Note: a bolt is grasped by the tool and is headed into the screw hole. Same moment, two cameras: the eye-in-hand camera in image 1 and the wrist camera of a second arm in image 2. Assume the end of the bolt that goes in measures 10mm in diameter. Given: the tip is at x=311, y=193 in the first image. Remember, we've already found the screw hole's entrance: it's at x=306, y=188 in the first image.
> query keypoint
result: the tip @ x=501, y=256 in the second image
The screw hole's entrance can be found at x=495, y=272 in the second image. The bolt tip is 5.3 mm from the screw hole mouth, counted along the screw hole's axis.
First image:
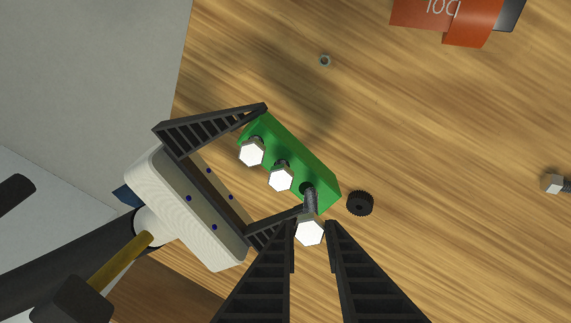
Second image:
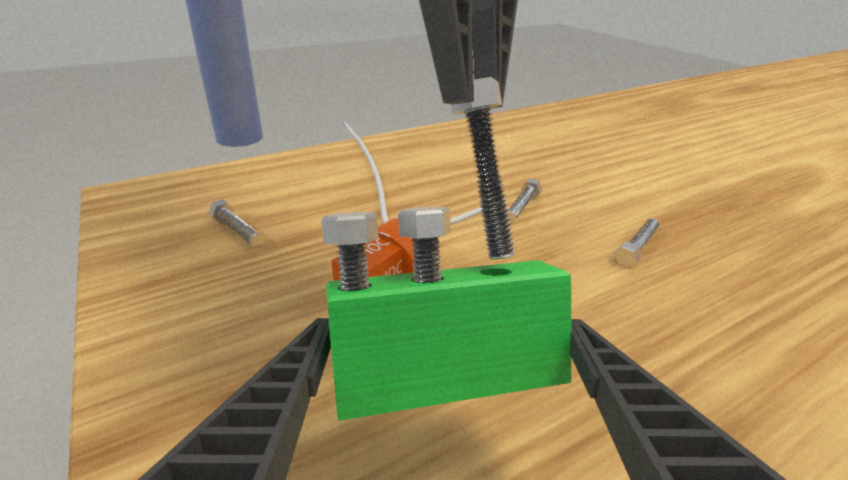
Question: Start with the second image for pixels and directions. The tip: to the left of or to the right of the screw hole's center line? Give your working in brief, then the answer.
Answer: Tip at x=501, y=256, screw hole at x=495, y=272
Gap along the axis ≈ 5.3 mm
Pushed straight in, it lands at x=502, y=270
Its miss has a component of 6.5 px to the right
Scale that way ≈ 2.83 px/mm
Offset = 6.5 / 2.83 = 2.3 mm
So: right

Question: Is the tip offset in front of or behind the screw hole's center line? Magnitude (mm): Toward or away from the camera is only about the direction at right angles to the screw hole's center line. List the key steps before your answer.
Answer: The second image: tip at x=501, y=256, screw hole at x=495, y=272
The first image: tip at x=311, y=193, screw hole at x=306, y=188
Let g be the gap along the axis, d the offset away from the second image's camera, and s the offset to the right in the second image
s ≈ 2.3 mm
In the second image it looks 5.7 mm out along the axis: 0.97 g + 0.23 d = 5.7
In the first image it looks 2.9 mm across the axis (right is positive): 0.95 d + 0.31 s = 2.9
Solving: g = 5.3 mm, d = 2.3 mm
So: behind, 2.3 mm

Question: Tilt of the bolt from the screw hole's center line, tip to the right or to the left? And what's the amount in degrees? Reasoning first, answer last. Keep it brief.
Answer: Tip at x=501, y=256
50 mm back along its center line: x=478, y=114
If it were straight, that would be at x=498, y=112
The difference has a component of 19.7 px to the left
At about 2.96 px/mm, that's 19.7 / 2.96 = 6.7 mm
Its rear end leans asin(6.7 / 50) = 8° that way, so its tip points to the right
So: right, 8°
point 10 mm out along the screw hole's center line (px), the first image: x=307, y=194
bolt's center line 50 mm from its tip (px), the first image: x=309, y=224
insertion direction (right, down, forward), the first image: [0.02, -0.36, 0.93]
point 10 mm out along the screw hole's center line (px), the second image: x=495, y=244
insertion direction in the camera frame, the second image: [0.05, 0.99, 0.15]
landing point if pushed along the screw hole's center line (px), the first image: x=310, y=190

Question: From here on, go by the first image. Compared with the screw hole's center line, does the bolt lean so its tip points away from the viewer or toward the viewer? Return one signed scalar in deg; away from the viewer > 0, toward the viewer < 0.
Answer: 7

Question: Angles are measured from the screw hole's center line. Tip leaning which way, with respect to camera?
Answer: Away from the camera.
